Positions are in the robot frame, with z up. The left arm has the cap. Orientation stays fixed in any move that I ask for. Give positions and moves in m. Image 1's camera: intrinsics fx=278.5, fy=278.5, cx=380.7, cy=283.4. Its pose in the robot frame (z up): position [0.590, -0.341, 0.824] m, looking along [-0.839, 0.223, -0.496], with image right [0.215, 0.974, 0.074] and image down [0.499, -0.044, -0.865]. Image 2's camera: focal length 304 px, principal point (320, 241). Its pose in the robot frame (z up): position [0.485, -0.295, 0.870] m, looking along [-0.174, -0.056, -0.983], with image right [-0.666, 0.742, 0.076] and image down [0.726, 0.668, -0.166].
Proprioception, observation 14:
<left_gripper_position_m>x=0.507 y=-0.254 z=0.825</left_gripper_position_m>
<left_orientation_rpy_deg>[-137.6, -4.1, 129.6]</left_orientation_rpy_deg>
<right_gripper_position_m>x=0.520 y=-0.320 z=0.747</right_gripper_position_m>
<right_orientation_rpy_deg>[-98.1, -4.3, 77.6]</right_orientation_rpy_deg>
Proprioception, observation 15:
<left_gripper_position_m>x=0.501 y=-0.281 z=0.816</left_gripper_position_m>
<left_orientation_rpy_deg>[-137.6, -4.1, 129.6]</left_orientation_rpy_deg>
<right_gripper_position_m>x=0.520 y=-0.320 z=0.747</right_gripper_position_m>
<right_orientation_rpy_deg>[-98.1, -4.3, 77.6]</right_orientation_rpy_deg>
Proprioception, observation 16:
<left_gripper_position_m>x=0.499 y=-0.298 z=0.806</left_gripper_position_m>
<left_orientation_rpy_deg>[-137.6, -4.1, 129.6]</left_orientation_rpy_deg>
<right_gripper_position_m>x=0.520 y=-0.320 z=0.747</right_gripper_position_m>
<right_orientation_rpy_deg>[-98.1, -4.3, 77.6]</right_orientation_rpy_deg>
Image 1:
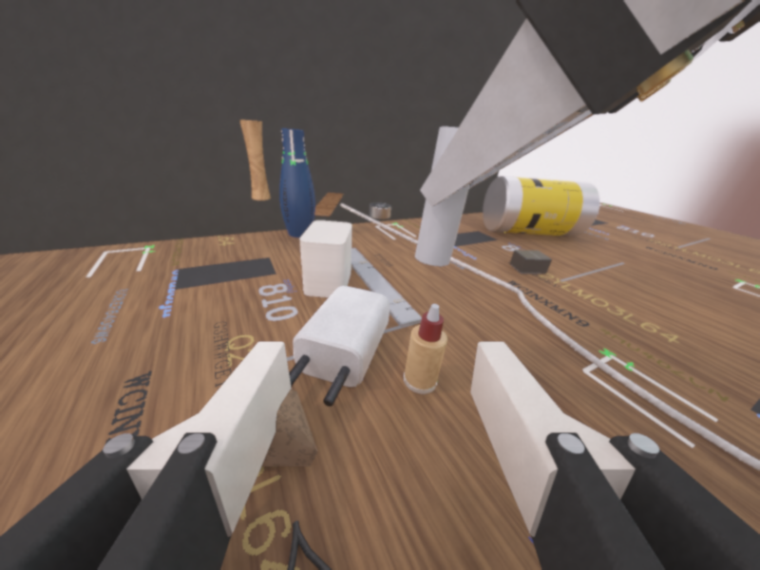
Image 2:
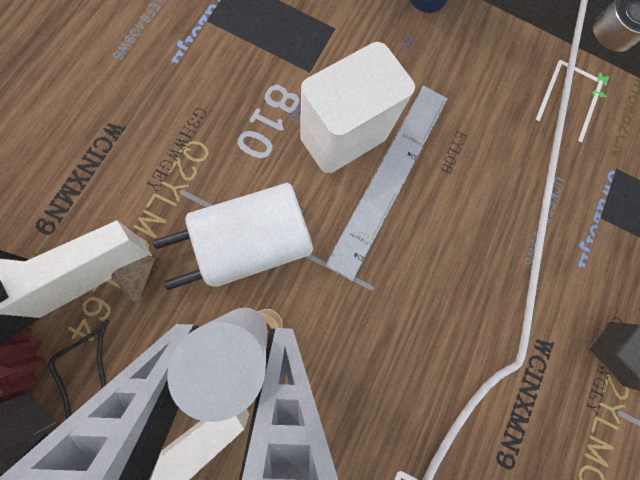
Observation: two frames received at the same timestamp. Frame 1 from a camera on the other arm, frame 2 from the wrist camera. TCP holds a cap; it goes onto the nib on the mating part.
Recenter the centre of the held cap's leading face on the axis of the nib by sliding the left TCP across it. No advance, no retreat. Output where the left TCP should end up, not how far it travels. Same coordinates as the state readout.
x=0.502 y=-0.295 z=0.806

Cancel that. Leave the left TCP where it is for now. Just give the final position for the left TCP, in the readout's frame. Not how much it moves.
x=0.499 y=-0.298 z=0.806

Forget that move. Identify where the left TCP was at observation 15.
x=0.501 y=-0.281 z=0.816
